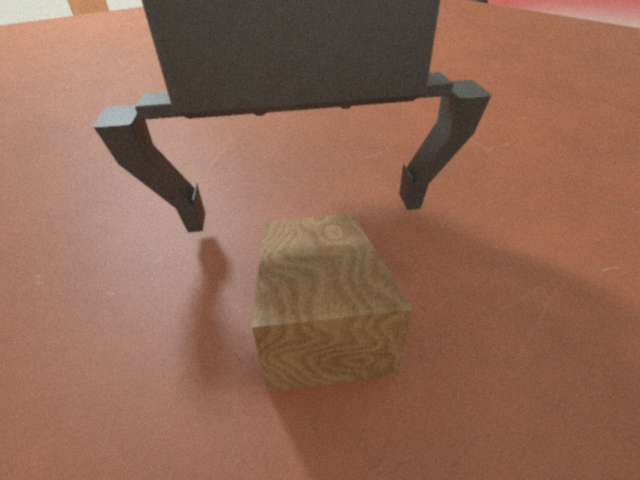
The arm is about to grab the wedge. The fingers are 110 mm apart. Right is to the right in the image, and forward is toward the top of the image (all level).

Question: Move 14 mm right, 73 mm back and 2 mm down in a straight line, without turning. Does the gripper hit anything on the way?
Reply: No
